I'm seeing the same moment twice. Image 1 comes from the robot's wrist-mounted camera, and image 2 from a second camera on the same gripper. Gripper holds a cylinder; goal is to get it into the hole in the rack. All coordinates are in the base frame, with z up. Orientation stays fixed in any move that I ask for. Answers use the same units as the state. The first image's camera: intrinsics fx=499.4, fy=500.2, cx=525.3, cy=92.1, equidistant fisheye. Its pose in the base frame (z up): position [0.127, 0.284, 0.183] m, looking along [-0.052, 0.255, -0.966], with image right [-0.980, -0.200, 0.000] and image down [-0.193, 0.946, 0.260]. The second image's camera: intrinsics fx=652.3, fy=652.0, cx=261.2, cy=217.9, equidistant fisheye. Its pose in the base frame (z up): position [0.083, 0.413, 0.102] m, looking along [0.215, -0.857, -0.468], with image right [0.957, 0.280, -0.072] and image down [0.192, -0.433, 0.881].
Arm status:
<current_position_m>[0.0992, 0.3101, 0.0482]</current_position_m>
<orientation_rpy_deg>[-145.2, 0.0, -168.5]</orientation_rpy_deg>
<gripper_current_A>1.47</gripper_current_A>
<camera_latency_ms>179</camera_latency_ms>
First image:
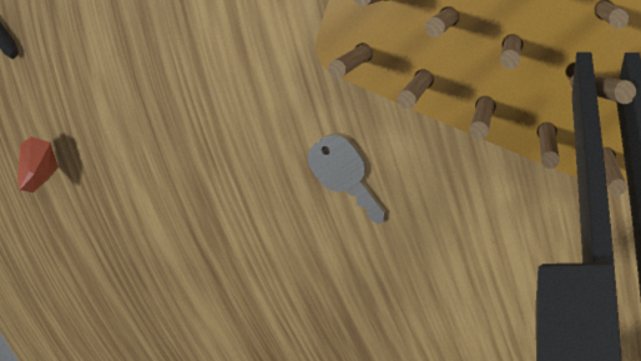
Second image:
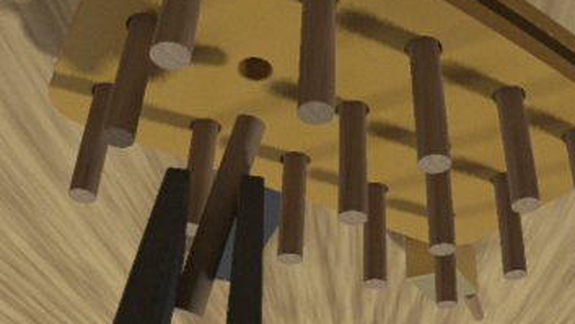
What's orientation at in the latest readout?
[-145.2, 0.0, -168.5]
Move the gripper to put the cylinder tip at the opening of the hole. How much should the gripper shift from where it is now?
[-0.0002, -0.0003, -0.0132]
